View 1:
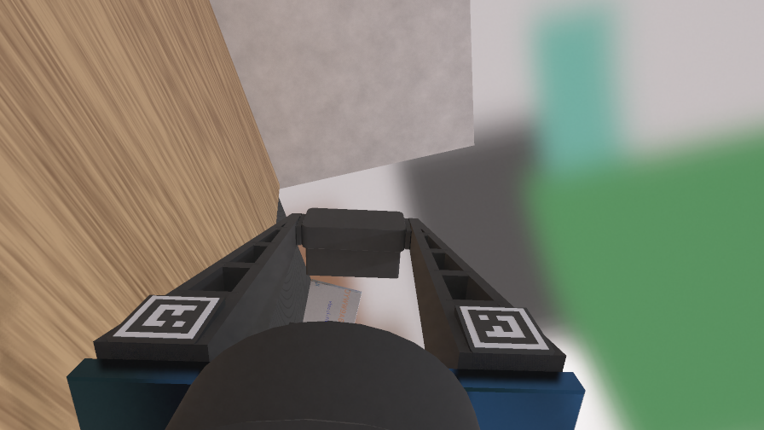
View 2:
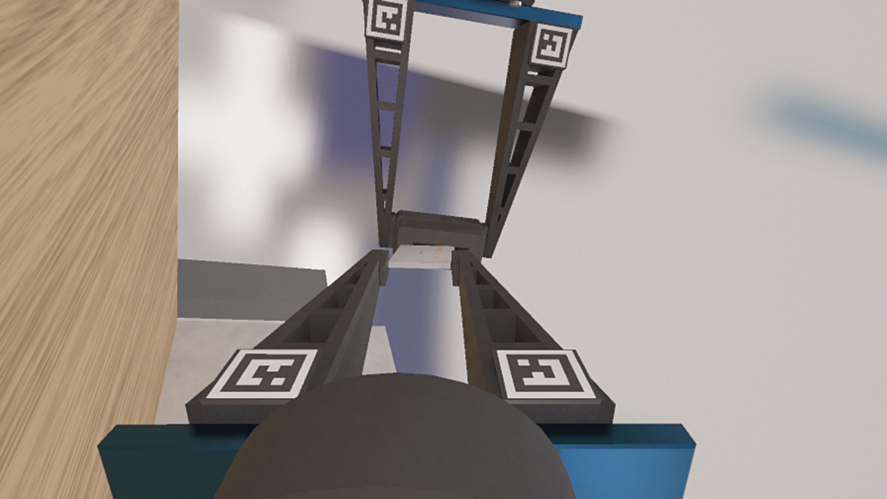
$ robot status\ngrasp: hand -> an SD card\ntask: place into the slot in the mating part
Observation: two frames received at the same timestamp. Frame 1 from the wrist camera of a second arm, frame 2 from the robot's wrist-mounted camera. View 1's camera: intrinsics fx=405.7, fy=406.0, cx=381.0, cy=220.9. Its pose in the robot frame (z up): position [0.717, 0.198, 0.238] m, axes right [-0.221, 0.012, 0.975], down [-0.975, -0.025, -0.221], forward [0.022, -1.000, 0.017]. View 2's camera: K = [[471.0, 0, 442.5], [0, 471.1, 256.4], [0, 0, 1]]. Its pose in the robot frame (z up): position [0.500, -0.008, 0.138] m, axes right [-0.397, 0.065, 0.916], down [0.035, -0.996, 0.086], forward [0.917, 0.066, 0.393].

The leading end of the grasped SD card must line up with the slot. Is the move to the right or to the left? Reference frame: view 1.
Right
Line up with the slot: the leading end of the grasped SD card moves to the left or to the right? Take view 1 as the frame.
Right
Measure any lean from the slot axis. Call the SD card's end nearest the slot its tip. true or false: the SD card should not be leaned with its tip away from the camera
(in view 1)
true
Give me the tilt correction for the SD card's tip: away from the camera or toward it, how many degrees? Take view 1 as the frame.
Toward the camera, 5°
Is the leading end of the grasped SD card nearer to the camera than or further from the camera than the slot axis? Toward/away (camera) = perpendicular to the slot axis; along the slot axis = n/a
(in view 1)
Nearer
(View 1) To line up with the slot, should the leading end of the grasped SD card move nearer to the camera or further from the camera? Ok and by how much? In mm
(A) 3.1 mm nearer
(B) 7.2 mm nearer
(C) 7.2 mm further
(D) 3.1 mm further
D
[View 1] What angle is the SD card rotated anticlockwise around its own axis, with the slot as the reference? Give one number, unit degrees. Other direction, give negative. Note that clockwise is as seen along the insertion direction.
7
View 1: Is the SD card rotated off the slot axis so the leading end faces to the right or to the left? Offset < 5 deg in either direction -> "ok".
Right
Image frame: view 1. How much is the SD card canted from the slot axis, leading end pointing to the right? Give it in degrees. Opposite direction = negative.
10
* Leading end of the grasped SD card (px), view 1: (336, 286)
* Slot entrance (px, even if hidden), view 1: (353, 266)
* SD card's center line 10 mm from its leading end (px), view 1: (332, 305)
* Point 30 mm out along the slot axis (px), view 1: (351, 320)
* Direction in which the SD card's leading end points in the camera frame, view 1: [0.22, -0.93, -0.28]
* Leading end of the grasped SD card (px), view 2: (427, 247)
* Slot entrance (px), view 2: (440, 250)
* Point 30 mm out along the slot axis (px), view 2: (447, 275)
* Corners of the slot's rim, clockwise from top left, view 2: (413, 243), (468, 248), (467, 257), (412, 251)
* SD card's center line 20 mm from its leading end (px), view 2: (422, 258)
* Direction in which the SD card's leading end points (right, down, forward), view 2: [0.07, -0.23, 0.97]
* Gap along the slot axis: 8.7 mm
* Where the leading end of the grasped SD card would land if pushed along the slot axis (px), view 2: (426, 241)
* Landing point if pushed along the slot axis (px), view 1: (336, 269)
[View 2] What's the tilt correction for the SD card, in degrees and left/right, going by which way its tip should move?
7° left
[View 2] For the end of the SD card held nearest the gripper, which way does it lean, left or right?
left
